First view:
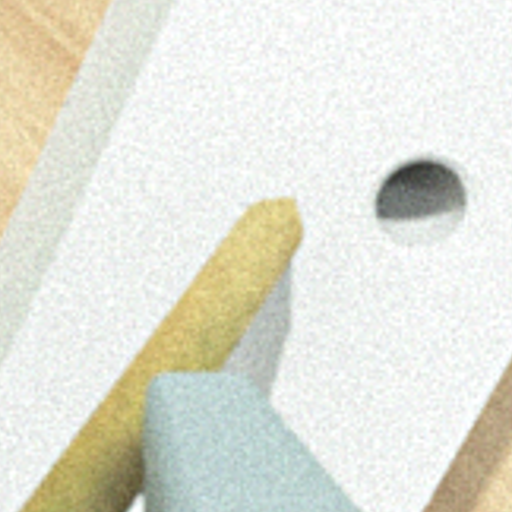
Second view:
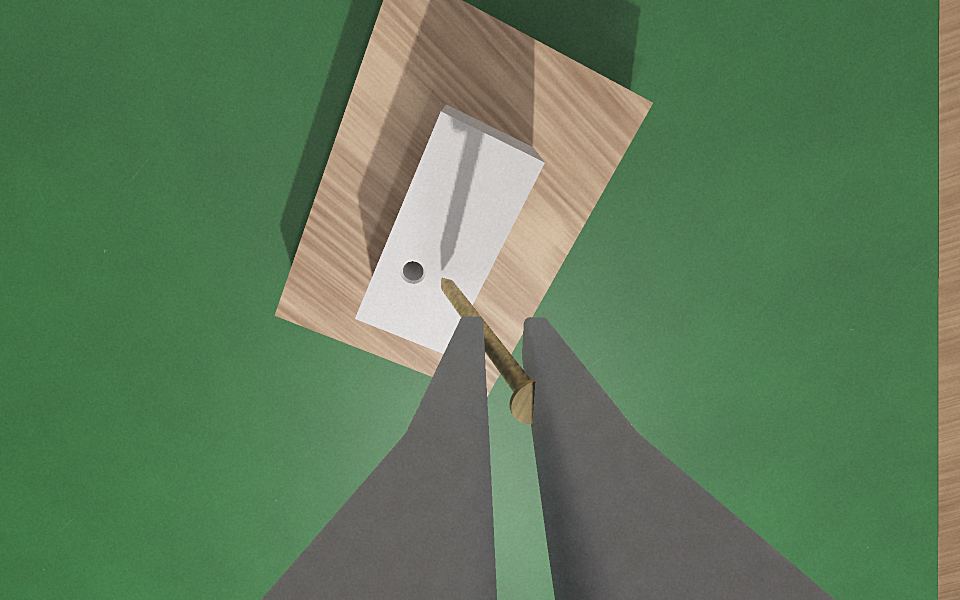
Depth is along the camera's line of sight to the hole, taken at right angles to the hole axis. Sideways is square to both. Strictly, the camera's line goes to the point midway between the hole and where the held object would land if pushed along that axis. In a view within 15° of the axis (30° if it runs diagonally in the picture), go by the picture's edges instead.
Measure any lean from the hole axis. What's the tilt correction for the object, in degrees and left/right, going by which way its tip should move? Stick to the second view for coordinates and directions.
17° right
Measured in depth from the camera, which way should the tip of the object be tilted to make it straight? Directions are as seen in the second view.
Toward the camera
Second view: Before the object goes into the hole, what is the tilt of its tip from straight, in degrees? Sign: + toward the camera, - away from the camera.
-5°
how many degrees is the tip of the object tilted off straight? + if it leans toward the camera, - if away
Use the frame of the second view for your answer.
-5°
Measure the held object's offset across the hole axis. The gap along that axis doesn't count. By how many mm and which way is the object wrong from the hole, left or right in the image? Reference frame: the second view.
9.3 mm right
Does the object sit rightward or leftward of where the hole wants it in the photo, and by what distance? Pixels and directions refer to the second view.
Rightward, 9.3 mm
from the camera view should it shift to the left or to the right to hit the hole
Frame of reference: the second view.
to the left
